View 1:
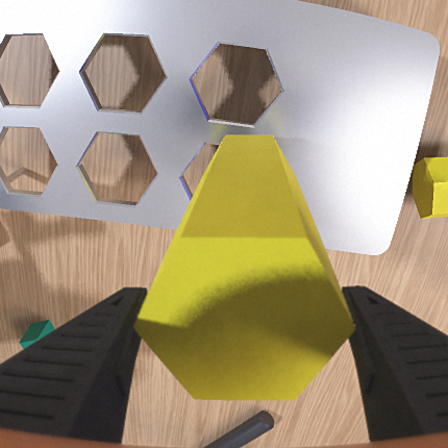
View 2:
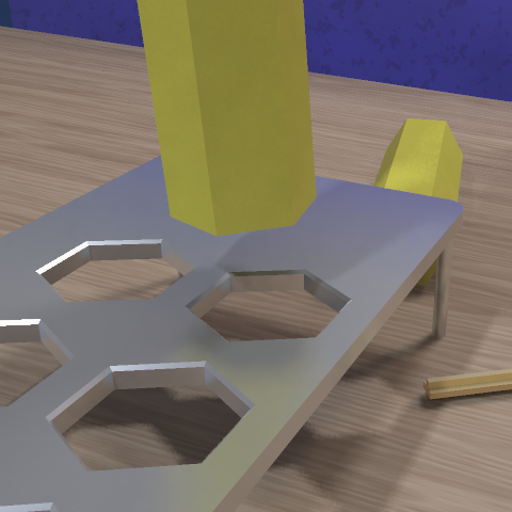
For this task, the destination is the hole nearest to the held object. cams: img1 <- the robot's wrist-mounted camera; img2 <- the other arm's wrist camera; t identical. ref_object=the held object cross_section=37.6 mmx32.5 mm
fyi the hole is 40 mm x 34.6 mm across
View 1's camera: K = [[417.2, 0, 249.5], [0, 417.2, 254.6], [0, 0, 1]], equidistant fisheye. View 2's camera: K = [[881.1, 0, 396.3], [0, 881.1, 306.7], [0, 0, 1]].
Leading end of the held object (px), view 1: (249, 173)
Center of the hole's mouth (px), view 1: (223, 182)
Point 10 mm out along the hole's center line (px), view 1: (222, 189)
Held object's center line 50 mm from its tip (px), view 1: (247, 212)
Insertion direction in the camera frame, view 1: [-0.01, -0.47, 0.88]
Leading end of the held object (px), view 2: (245, 206)
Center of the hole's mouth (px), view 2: (269, 302)
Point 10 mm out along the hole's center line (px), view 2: (268, 267)
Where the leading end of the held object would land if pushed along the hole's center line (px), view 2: (248, 277)
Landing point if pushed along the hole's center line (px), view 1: (249, 161)
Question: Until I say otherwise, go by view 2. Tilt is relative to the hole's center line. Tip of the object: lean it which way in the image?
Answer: Left
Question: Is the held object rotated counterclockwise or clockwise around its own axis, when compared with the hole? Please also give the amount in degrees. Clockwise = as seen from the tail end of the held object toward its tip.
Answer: Counterclockwise, 8 deg
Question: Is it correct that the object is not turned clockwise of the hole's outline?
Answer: Yes
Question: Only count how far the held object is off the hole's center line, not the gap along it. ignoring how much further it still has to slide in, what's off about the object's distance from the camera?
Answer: it's too far
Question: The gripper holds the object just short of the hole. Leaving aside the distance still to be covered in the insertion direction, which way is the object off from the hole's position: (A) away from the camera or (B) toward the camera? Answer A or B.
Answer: A
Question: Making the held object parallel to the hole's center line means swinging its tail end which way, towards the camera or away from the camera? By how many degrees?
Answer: Towards, 1 deg
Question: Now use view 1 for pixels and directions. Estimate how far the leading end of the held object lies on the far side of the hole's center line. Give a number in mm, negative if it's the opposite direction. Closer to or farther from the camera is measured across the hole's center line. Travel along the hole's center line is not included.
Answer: -11
